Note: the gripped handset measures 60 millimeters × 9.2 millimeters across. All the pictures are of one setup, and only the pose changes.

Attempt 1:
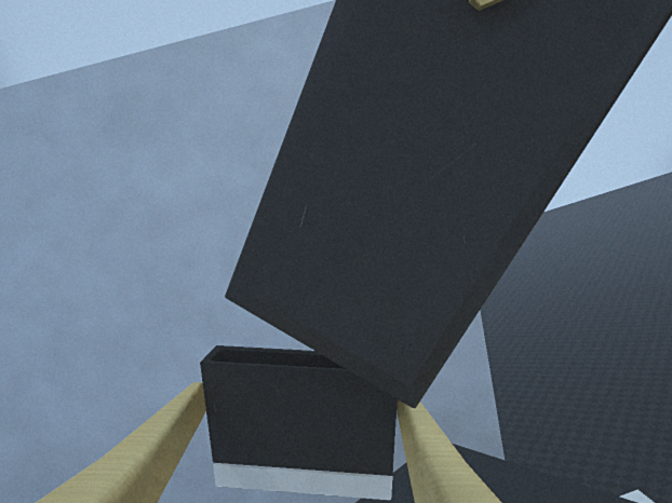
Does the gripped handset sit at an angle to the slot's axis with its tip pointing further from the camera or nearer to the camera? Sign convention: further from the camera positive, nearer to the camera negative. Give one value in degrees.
6
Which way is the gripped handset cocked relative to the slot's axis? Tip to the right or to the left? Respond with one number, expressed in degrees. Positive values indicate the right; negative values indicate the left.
-25
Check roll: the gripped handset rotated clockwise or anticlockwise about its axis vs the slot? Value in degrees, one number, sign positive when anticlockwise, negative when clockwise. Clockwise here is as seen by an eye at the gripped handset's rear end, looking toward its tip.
-10
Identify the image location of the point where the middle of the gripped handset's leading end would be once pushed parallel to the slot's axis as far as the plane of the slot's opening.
(324, 399)

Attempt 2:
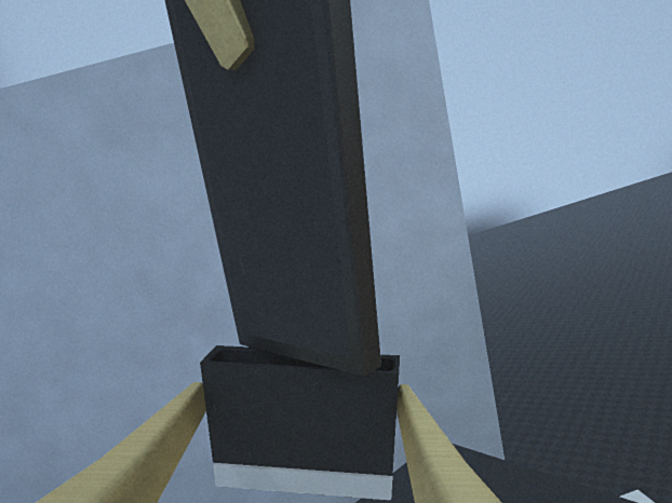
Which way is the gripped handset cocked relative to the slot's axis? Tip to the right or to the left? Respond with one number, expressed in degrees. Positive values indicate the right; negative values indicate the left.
7
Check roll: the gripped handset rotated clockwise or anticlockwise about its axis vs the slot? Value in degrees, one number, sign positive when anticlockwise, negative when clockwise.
-34
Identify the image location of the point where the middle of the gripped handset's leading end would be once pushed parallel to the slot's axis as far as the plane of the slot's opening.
(304, 362)

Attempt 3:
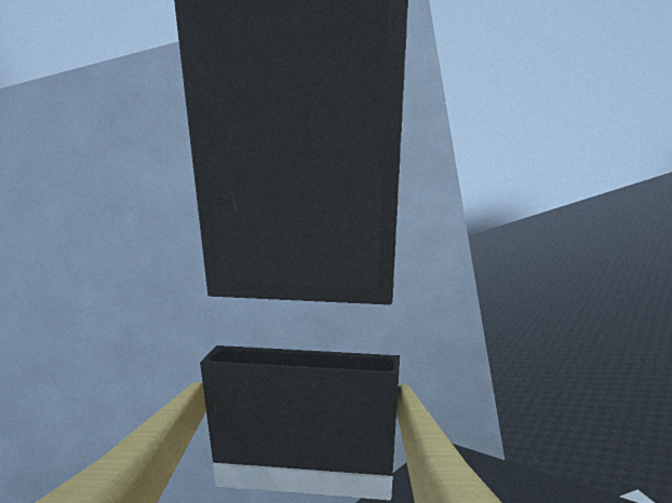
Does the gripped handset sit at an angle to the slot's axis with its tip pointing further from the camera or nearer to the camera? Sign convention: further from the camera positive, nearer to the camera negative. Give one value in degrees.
0
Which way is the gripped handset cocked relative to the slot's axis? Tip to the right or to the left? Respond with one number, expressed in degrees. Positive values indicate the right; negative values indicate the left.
0
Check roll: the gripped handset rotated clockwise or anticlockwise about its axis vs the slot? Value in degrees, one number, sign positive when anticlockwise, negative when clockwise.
0
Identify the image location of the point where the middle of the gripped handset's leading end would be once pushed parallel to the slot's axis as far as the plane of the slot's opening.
(302, 358)

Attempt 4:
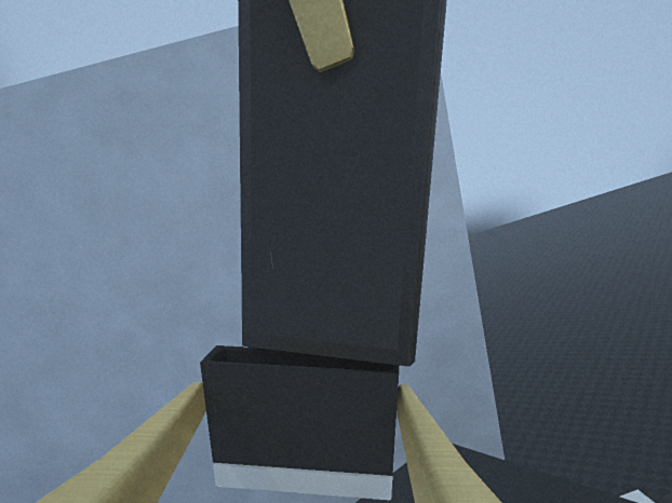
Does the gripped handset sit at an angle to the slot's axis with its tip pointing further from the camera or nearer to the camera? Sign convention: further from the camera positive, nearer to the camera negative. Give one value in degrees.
-9
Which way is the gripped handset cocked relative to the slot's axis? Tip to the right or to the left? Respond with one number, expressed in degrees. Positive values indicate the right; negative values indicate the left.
-3
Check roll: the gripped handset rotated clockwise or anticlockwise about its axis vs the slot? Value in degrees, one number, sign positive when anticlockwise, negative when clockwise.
-12
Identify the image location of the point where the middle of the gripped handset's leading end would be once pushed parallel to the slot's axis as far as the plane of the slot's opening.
(326, 361)

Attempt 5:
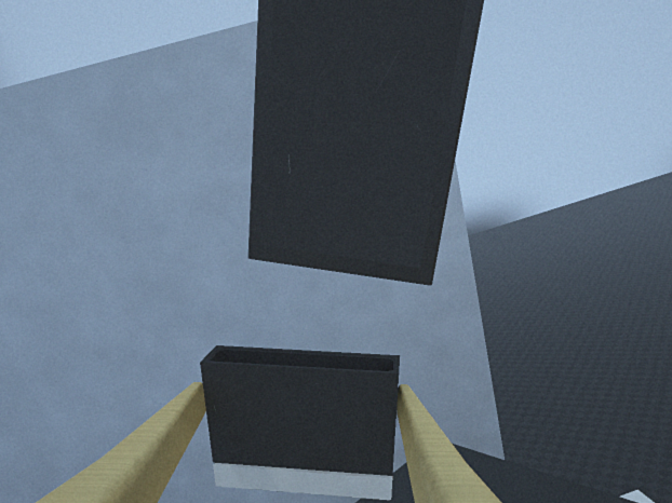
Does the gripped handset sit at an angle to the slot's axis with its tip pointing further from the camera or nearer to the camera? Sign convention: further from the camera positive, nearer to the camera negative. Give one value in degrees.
-3
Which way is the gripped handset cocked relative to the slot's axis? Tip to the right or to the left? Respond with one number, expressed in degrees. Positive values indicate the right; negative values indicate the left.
-6
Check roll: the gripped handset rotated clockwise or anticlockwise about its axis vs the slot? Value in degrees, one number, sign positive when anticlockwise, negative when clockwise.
-1
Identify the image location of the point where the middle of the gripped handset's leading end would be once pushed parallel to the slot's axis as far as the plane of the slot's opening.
(340, 355)

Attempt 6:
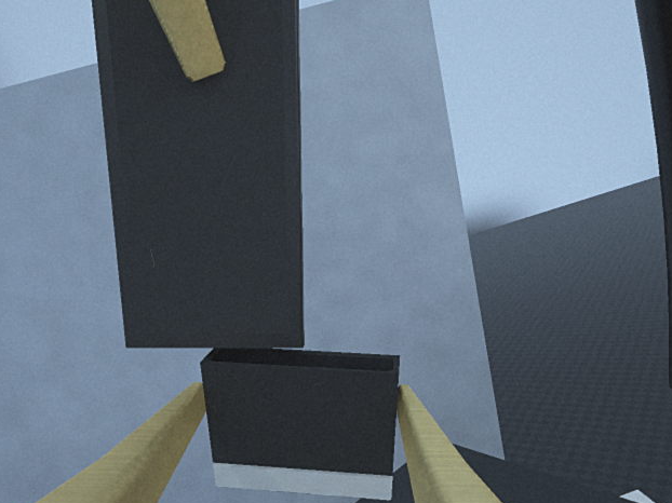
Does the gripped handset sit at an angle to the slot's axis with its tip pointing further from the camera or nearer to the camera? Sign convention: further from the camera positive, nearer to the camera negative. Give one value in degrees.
-13
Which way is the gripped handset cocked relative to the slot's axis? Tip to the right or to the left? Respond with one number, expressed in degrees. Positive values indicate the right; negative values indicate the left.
-2
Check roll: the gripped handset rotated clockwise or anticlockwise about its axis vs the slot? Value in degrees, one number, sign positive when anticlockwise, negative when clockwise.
8
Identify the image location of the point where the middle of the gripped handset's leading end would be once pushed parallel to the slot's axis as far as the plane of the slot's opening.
(218, 353)

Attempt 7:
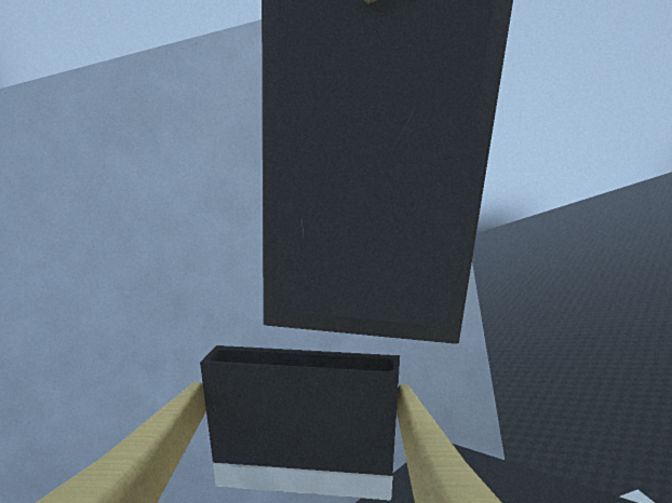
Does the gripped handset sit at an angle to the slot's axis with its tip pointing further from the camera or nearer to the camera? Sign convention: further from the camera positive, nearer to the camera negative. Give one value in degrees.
-2
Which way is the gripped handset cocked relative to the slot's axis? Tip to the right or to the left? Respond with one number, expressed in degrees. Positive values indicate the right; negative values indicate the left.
-3
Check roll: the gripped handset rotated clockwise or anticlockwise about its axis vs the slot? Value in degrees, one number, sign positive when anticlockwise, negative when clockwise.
0
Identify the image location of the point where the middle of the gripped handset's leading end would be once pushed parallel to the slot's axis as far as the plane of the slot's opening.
(359, 374)
